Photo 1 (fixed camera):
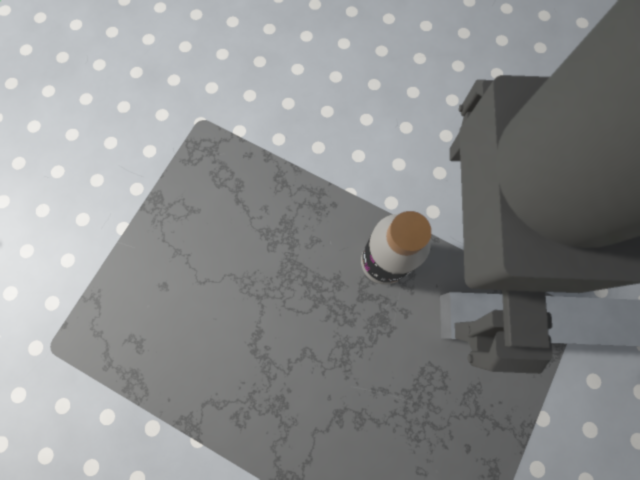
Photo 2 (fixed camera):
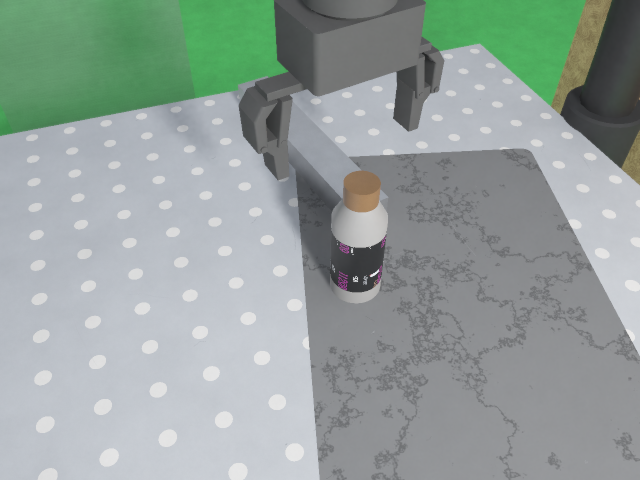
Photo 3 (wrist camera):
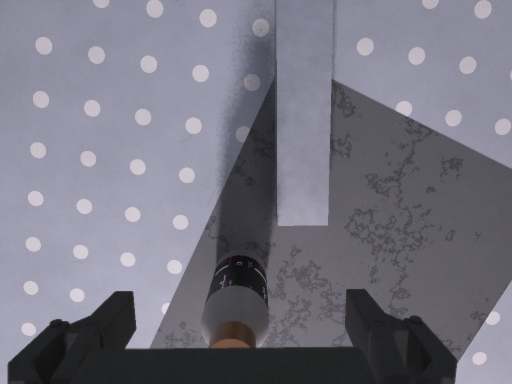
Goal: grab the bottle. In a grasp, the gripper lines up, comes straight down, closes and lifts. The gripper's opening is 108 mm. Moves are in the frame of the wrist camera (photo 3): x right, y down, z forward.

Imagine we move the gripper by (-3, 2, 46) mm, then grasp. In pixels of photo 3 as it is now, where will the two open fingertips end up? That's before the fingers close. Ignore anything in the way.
(154, 289) and (322, 288)

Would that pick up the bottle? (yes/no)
no

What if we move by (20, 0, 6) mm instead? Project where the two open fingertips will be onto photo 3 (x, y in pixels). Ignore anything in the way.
(176, 307) and (380, 305)

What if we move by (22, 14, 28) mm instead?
(188, 318) and (371, 316)

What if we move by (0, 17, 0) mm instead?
(134, 343) and (345, 341)

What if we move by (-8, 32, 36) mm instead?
(142, 342) and (317, 340)
